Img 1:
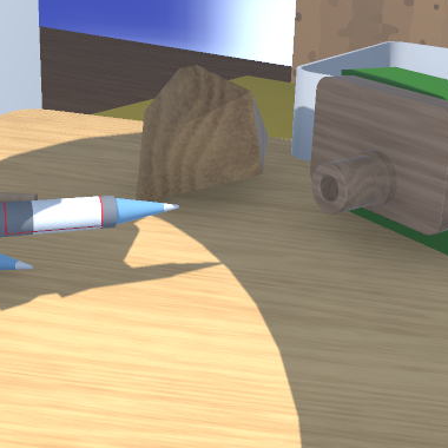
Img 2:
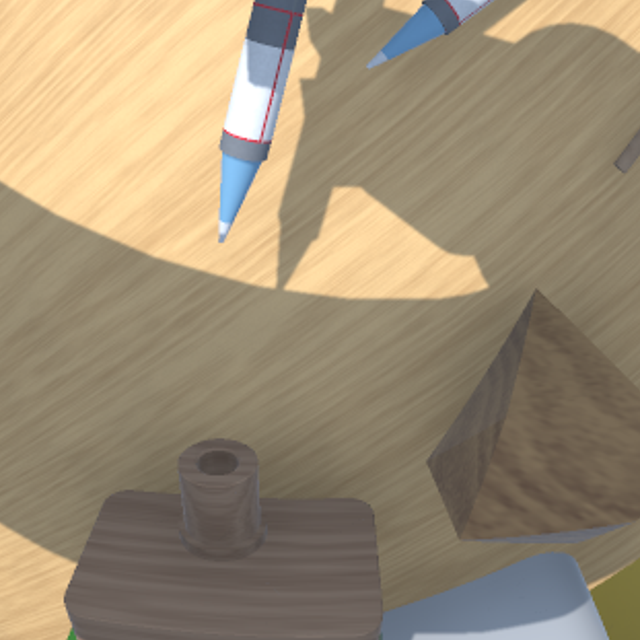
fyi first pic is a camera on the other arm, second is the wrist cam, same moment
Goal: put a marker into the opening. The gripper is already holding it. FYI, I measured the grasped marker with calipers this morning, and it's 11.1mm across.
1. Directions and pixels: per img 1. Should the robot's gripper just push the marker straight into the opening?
Not yet. Tilt the marker's rear end 7° down in the image and 14° closer to the camera, pivoting on its leading end. Move the marker 5.4 mm down in the image and 3.1 mm closer to the camera. Then guide it straight in.
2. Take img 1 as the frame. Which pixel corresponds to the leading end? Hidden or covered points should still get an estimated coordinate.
[178, 206]
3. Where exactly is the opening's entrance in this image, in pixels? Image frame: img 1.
[328, 188]
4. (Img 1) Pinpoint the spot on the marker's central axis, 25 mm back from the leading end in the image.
[104, 212]
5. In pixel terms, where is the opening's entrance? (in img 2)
[217, 461]
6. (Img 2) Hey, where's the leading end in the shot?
[220, 242]
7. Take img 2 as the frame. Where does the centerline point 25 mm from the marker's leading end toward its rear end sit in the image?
[246, 140]
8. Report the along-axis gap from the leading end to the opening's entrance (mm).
68.7
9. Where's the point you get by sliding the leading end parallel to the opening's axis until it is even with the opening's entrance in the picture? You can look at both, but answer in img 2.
[234, 469]
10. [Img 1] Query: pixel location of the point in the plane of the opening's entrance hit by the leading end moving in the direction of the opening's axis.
[321, 177]
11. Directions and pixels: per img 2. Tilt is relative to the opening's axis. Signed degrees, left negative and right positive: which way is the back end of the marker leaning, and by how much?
+16°
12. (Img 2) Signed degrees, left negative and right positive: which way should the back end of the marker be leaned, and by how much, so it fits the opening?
-16°
